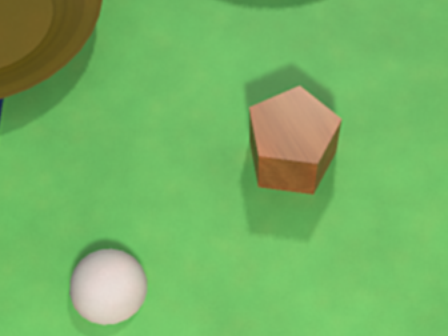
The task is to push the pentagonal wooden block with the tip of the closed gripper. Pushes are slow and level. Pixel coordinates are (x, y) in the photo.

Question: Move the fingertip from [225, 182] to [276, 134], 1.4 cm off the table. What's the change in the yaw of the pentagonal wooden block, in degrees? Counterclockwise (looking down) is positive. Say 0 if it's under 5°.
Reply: -24
